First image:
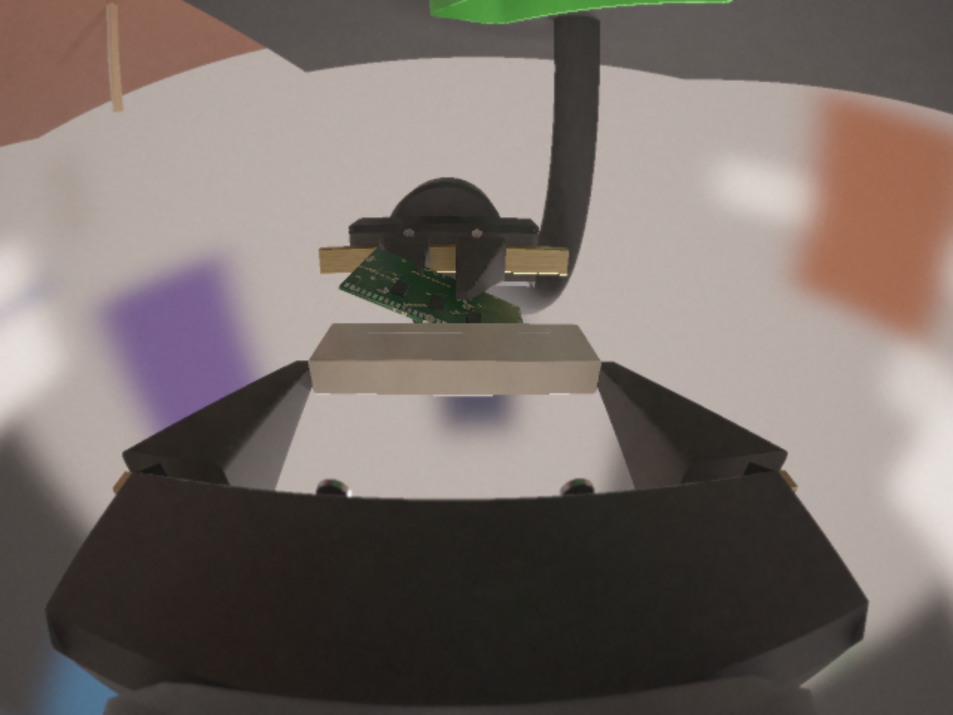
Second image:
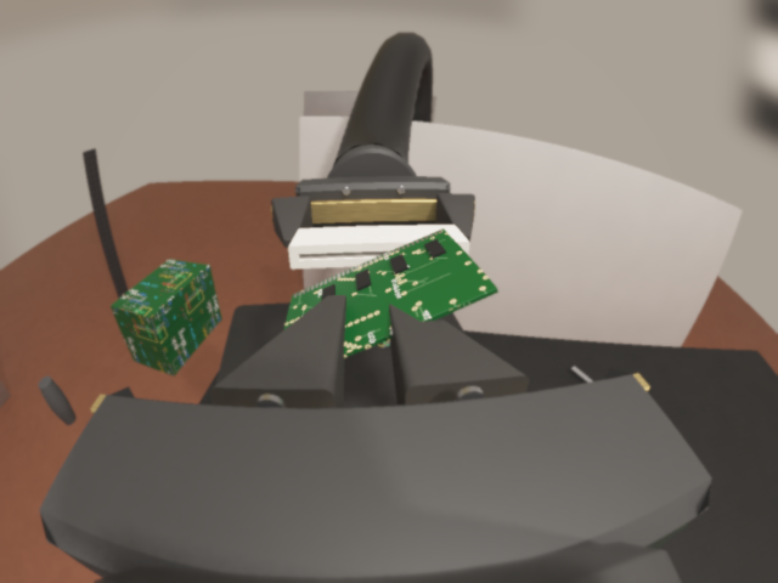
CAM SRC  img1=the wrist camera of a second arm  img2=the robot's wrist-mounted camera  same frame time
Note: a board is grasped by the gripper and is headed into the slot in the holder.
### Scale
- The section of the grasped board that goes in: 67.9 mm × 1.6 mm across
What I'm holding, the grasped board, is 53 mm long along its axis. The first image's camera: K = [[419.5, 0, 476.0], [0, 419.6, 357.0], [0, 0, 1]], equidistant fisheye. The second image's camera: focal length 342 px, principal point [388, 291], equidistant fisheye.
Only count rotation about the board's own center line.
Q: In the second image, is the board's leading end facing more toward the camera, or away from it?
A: away
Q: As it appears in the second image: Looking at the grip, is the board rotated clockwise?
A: no
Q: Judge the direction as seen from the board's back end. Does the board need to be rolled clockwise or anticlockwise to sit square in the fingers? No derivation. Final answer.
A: clockwise
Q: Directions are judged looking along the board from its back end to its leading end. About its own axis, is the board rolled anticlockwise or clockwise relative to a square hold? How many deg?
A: anticlockwise, 23 degrees
